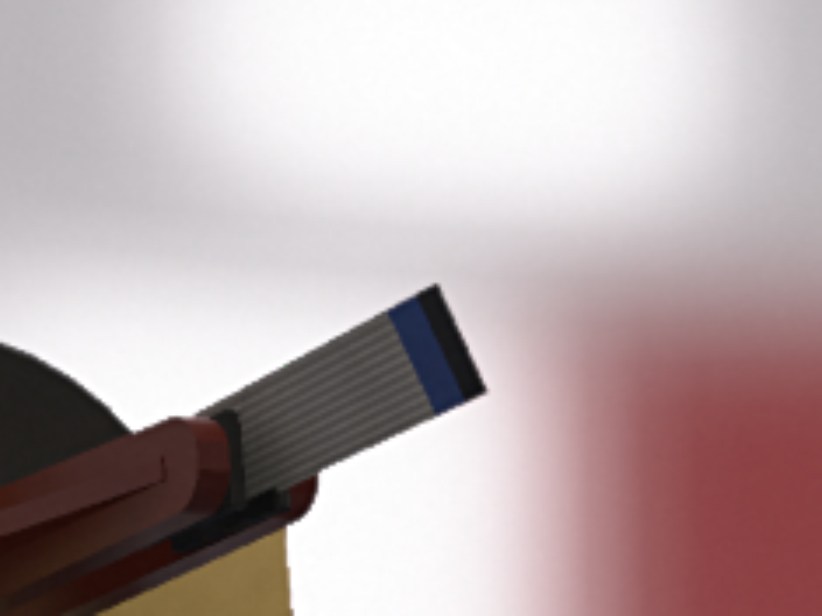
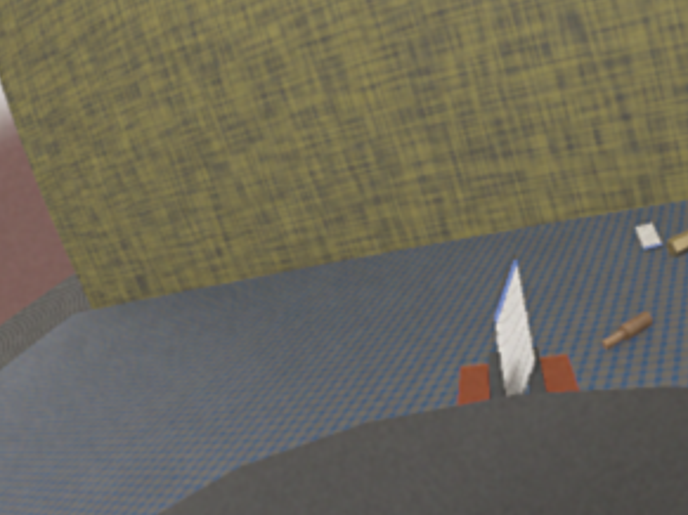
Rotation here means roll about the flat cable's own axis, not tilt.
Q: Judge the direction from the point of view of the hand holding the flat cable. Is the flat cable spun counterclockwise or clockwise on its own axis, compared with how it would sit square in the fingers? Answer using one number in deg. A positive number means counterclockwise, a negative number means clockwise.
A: -24
